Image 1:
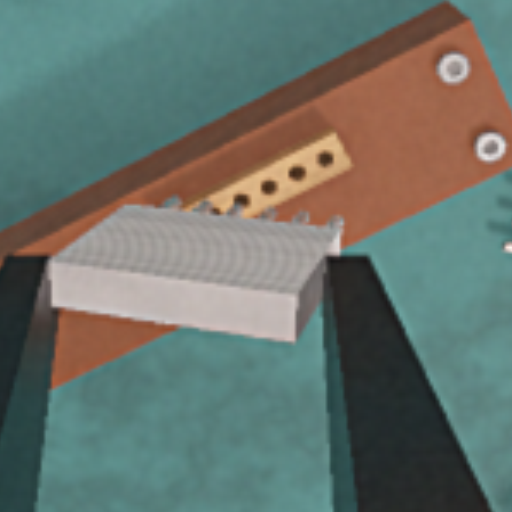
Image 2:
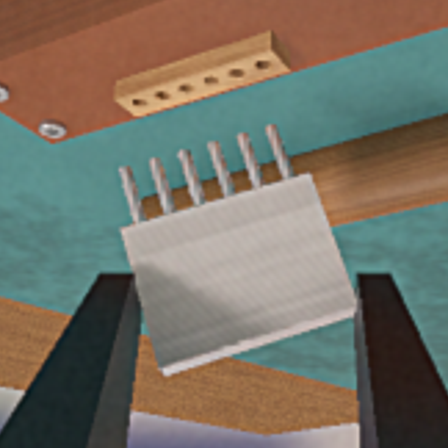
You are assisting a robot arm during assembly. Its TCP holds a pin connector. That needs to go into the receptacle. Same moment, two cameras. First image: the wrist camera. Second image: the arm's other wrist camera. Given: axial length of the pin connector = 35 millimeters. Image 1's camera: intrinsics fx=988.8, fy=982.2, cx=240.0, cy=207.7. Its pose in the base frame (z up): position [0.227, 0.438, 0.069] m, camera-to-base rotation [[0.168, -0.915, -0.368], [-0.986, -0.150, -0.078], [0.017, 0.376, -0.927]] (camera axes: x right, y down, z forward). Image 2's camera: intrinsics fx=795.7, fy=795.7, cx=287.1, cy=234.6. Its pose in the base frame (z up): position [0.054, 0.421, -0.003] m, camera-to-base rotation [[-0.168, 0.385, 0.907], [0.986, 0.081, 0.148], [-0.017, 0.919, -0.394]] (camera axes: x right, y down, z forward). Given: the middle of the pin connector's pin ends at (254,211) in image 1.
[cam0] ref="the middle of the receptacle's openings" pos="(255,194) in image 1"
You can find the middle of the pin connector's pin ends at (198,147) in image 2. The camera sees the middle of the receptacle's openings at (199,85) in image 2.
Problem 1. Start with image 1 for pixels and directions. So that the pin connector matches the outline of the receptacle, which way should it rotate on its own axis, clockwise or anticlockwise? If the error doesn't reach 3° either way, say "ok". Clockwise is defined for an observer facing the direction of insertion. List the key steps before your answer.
Across its leading end, its midline runs from (171,201) to (341,221)
Matched to the receptacle, that would run from (181,241) to (332,179)
So it's rolled about 28° clockwise
Answer: anticlockwise
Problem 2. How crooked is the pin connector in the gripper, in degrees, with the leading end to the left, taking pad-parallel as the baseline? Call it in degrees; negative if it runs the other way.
-18
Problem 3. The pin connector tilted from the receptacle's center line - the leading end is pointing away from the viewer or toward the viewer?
away
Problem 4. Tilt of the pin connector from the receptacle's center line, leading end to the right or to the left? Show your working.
Leading end at (254,211)
30 mm back along its center line: (181,286)
If it were straight, that would be at (261,303)
The difference has a component of 78.5 px to the left
At about 8.16 px/mm, that's 78.5 / 8.16 = 9.6 mm
Its rear end leans asin(9.6 / 30) = 19° that way, so its leading end points to the right
Answer: right
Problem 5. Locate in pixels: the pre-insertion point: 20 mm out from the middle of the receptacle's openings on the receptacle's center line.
(259,245)
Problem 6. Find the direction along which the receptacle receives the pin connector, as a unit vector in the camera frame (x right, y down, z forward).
[-0.02, -0.38, 0.93]
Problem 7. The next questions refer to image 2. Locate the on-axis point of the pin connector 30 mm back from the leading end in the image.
(251,313)
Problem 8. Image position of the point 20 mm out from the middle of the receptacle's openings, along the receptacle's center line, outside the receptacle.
(191,190)
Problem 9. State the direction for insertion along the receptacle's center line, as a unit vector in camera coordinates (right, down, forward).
[0.02, -0.92, 0.39]
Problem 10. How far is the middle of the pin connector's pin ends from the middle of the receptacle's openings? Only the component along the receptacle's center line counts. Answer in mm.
11.2 mm
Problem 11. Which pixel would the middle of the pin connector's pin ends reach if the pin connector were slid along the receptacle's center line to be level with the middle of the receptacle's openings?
(202,91)
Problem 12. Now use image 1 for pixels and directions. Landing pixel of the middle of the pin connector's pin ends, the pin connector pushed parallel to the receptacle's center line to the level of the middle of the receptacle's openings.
(252,184)
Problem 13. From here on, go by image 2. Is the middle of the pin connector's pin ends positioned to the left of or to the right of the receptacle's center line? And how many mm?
right, 0.7 mm
